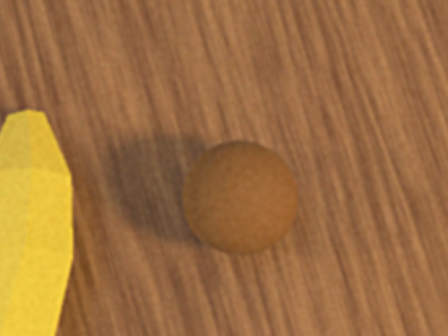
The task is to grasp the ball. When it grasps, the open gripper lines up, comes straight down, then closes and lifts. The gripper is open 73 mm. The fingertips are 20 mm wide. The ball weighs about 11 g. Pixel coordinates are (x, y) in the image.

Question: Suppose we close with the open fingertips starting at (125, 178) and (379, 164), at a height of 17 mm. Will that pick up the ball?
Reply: Yes
